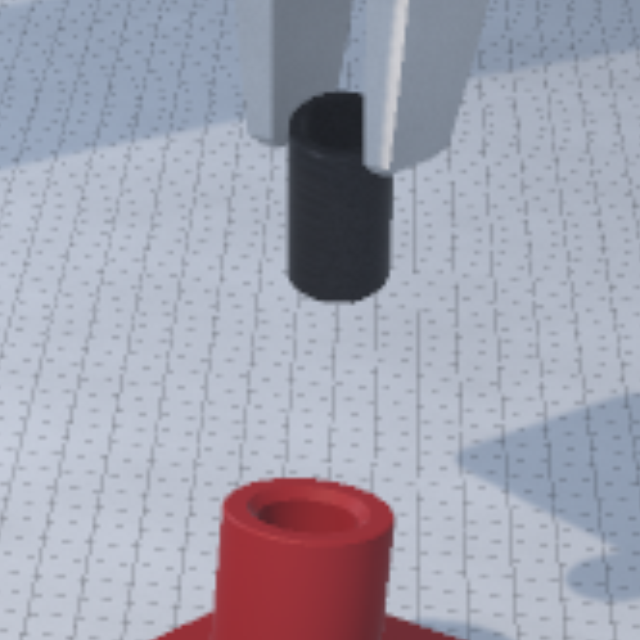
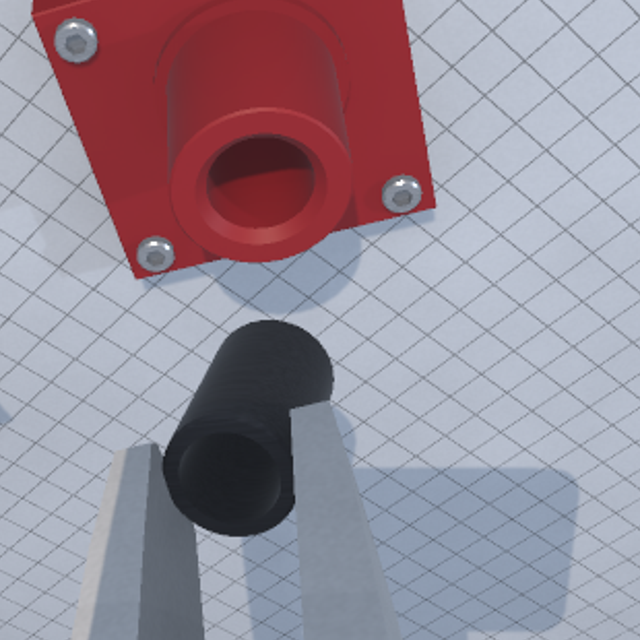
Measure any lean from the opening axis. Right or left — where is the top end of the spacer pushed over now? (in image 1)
It is pushed over to the left.

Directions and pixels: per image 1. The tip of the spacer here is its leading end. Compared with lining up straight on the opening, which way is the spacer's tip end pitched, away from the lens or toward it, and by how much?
Away from the lens, 23.0°

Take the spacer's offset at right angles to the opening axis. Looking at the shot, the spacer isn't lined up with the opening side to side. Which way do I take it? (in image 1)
Left
